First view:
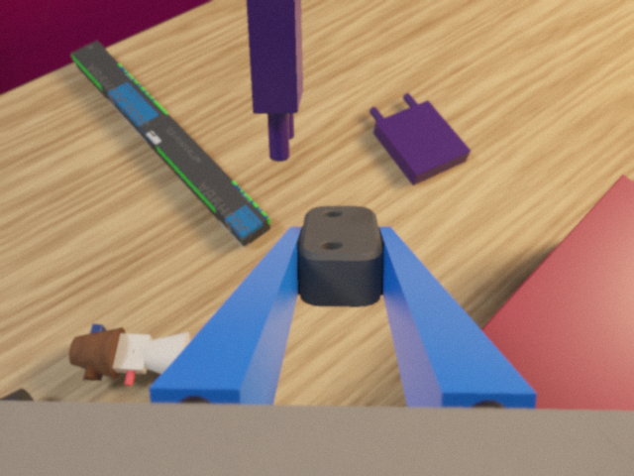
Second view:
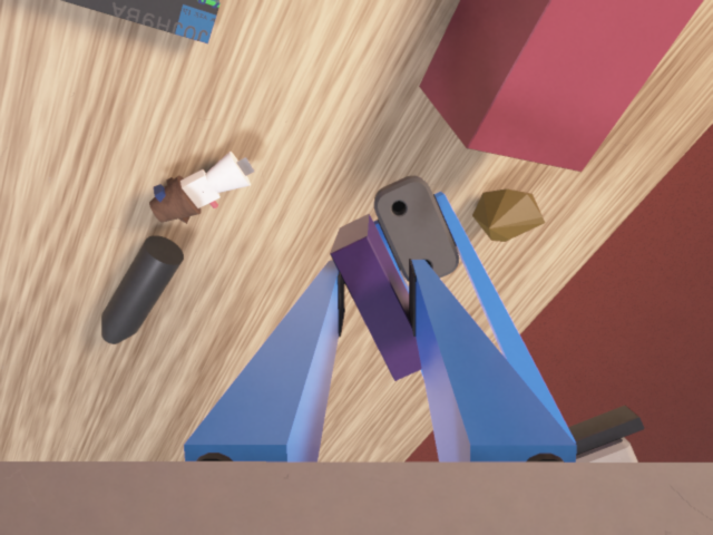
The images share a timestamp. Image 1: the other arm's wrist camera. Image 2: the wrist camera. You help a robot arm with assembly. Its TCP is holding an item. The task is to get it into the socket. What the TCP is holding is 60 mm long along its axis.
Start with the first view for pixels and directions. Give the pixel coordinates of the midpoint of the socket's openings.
(331, 227)
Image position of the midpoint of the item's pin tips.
(282, 148)
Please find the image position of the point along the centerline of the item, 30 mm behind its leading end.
(278, 38)
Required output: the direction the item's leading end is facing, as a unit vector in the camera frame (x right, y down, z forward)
[0.01, 0.92, 0.38]
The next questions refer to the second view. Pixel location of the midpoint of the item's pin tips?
(379, 264)
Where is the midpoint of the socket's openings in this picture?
(411, 237)
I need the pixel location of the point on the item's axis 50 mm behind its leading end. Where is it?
(381, 301)
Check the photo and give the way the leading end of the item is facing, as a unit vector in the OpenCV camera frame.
[0.03, -0.21, 0.98]
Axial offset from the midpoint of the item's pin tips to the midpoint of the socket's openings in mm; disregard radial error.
25 mm
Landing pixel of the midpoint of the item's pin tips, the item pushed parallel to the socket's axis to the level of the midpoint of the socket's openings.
(379, 251)
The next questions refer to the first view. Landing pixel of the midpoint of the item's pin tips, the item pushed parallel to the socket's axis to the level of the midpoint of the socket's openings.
(286, 227)
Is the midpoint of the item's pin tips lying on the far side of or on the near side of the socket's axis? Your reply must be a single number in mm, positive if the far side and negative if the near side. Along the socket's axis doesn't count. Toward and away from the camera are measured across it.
1
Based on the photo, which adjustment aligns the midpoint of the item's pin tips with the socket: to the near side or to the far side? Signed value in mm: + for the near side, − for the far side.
1
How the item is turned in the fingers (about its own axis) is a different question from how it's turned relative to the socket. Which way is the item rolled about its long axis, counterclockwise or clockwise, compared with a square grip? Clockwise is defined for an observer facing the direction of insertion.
Counterclockwise
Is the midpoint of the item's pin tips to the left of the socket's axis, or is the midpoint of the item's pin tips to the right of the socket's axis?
Left
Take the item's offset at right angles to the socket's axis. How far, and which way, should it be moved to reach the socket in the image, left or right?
14 mm right
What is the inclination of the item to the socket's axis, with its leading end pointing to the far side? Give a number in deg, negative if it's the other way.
0
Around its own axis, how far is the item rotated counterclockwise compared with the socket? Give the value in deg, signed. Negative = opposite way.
2
